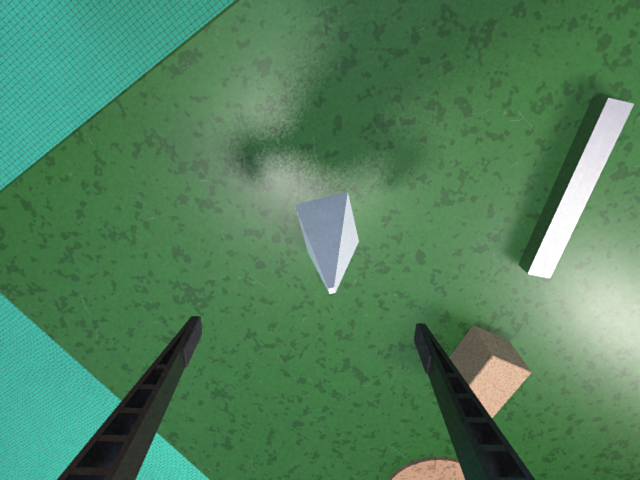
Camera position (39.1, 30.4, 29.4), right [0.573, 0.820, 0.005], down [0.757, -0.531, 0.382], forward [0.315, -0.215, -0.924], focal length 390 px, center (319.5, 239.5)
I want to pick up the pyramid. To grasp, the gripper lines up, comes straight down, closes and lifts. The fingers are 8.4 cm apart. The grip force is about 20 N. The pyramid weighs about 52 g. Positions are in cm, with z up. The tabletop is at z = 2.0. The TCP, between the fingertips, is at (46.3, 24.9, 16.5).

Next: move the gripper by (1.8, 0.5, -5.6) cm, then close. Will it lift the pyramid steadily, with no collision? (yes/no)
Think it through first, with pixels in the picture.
Open fingertips: (259, 283) and (414, 288)
Their height above the table: 8.9 cm
Way in: clear.
The fingers overlap it by 1.1 cm from their tips.
Width at the pads: 0.7 cm
Once gripped, the pads press on it about 15° from head-on.
Weight: about 52 g
Center of mass: (328, 236), 0.2 cm horizontally from the middle of where it's gripped
The pads can hold that.
Answer: yes

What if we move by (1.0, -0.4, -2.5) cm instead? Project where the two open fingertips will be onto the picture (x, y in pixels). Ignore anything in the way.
(224, 312) and (405, 317)

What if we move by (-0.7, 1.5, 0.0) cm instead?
(219, 292) and (440, 299)

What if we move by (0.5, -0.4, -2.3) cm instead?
(216, 306) and (401, 312)

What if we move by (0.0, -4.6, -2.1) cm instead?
(138, 347) and (318, 352)

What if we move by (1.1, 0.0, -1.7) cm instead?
(228, 319) and (418, 325)

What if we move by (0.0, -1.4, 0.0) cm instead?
(174, 342) and (383, 348)

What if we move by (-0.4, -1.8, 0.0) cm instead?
(160, 340) and (370, 346)
